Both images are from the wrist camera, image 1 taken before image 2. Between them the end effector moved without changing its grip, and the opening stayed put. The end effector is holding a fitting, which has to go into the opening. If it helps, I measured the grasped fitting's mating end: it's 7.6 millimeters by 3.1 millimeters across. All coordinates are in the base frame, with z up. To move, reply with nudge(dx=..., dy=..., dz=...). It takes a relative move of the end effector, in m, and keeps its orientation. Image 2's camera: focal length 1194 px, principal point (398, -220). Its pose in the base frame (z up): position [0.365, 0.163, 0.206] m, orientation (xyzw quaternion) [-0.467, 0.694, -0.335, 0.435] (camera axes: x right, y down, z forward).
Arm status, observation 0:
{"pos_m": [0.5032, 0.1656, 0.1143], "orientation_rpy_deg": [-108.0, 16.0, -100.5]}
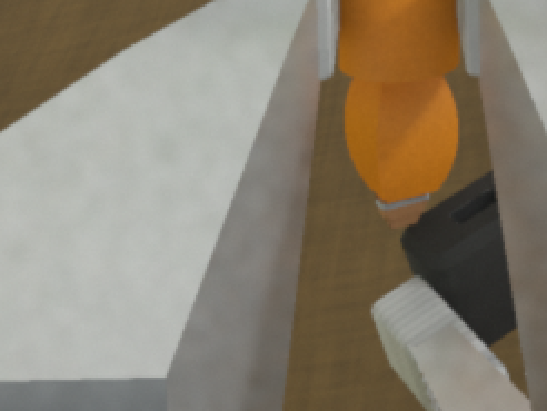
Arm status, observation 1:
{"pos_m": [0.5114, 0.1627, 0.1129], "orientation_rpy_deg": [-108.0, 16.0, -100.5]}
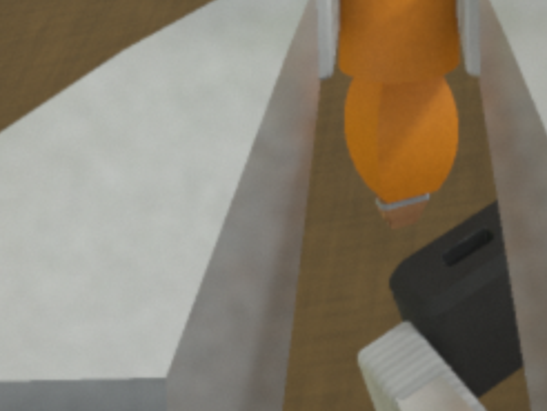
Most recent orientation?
[-108.0, 16.0, -100.5]
